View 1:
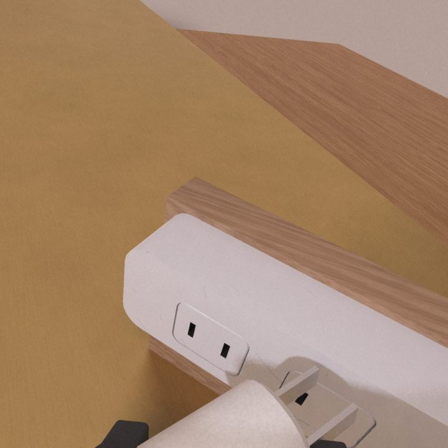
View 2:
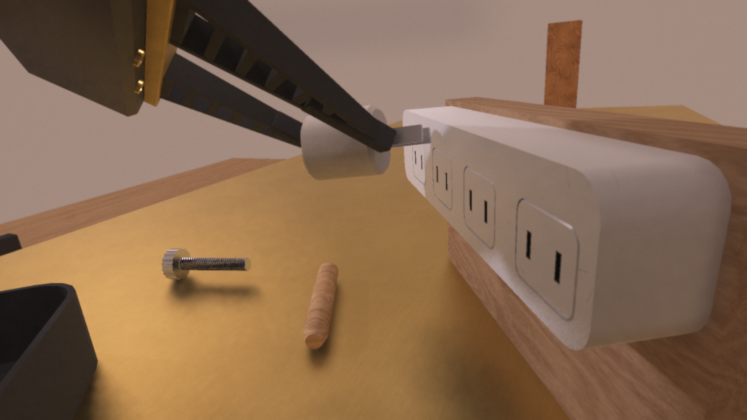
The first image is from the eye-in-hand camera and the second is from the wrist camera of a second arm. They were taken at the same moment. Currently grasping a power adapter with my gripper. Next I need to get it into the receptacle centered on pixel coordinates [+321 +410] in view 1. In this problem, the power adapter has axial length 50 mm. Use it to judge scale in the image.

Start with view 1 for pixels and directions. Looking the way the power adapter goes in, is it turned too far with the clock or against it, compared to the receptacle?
Against it
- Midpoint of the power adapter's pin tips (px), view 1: [335, 392]
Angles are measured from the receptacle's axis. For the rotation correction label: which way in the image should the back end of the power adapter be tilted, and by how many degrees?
Right, 28°
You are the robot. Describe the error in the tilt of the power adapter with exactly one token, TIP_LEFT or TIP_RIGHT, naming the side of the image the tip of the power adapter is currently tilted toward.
TIP_RIGHT
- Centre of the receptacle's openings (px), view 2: [441, 177]
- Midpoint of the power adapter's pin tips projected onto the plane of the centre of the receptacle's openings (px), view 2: [439, 132]
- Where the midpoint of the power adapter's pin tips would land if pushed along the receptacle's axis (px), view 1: [340, 376]
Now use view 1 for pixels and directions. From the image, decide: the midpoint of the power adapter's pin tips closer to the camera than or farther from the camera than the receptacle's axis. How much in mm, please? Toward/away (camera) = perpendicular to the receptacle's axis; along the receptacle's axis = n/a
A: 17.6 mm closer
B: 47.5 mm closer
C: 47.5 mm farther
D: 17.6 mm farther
A
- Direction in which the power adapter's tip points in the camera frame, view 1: [0.83, -0.29, 0.48]
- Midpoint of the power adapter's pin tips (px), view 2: [426, 134]
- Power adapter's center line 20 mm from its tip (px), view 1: [274, 436]
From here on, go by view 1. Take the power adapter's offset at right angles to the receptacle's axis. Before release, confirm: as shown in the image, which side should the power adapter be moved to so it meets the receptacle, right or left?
Left
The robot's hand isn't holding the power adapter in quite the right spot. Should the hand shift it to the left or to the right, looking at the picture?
It should shift it to the left.
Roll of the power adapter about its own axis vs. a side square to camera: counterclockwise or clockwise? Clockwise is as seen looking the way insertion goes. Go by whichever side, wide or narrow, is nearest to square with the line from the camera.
Counterclockwise
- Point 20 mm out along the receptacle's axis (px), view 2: [392, 183]
